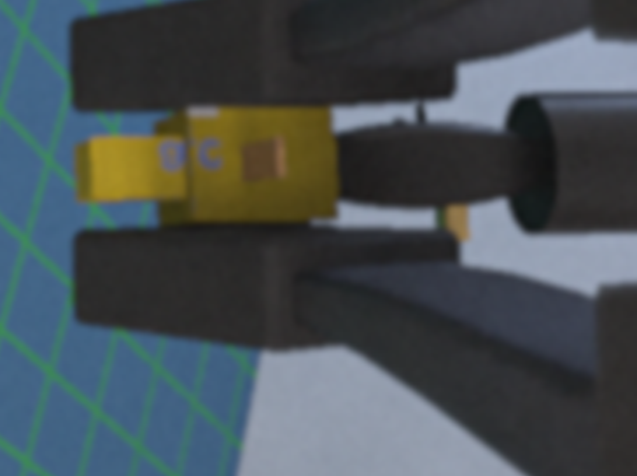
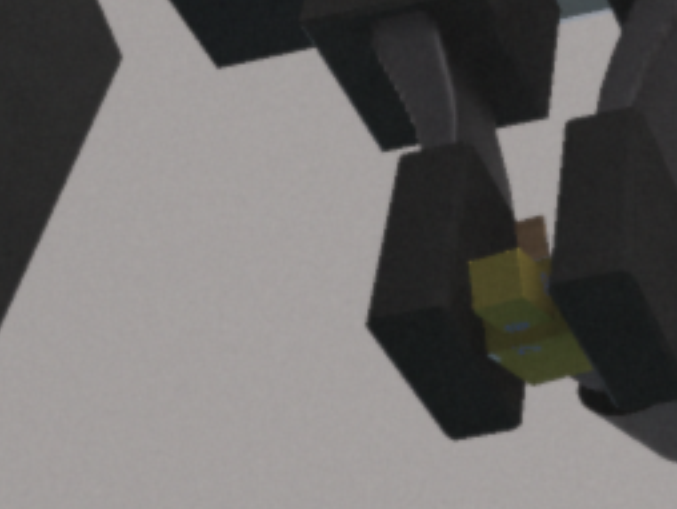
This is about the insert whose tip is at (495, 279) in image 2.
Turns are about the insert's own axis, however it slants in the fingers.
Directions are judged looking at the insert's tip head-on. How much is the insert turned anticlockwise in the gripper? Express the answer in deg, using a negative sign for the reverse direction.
+5
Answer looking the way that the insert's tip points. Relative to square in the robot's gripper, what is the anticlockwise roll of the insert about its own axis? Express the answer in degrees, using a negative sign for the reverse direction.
-5
